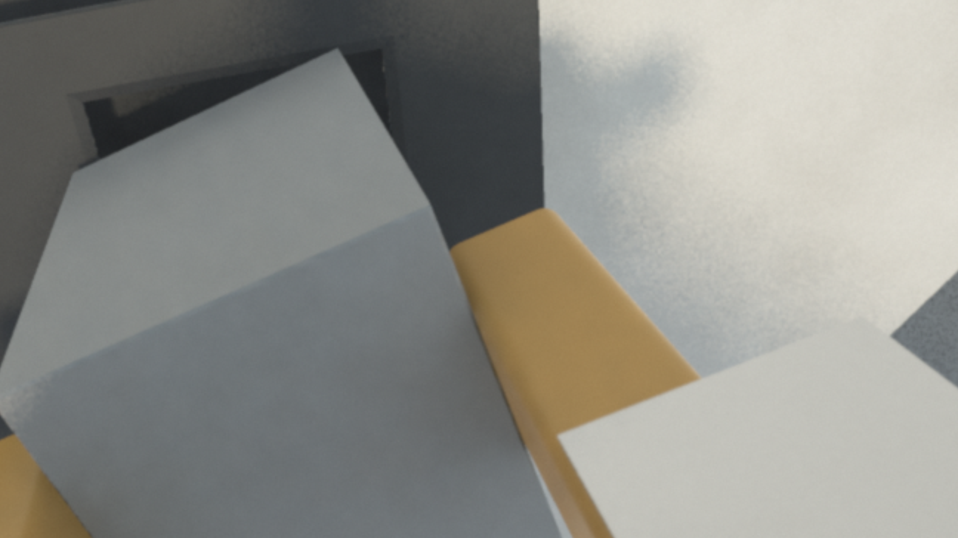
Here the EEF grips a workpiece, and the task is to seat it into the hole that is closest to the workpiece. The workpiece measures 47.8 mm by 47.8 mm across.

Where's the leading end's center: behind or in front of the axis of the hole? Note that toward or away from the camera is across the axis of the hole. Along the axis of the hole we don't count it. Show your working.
Leading end at (264, 233), hole at (258, 216)
Gap along the axis ≈ 3.2 mm
Pushed straight in, it lands at (263, 226)
Its miss has a component of 9.8 px away from the viewer
Scale that way ≈ 5.19 px/mm
Offset = 9.8 / 5.19 = 1.9 mm
Answer: behind

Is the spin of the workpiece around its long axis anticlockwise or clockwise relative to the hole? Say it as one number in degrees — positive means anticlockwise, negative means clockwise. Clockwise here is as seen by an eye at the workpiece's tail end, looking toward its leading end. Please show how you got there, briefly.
Across its leading end, its midline runs from (142, 288) to (390, 176)
Matched to the hole, that would run from (130, 259) to (398, 208)
So it's rolled about 14° anticlockwise
Answer: 14

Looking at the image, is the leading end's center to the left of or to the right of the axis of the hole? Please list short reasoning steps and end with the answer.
Leading end at (264, 233), hole at (258, 216)
Gap along the axis ≈ 3.2 mm
Pushed straight in, it lands at (263, 226)
Its miss has a component of 5.2 px to the right
Scale that way ≈ 5.65 px/mm
Offset = 5.2 / 5.65 = 0.9 mm
Answer: right

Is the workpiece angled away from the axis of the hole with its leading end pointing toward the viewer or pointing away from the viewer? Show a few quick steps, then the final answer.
If it were straight, the workpiece would be seen about 25° from end-on
It's seen about 23° from end-on
Its tail end leans 25 - 23 = 2° toward the viewer, so its leading end points away from the viewer
Answer: away
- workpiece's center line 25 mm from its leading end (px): (273, 297)
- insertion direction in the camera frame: [-0.03, -0.51, 0.86]
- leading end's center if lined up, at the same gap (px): (258, 223)
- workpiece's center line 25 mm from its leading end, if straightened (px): (266, 303)
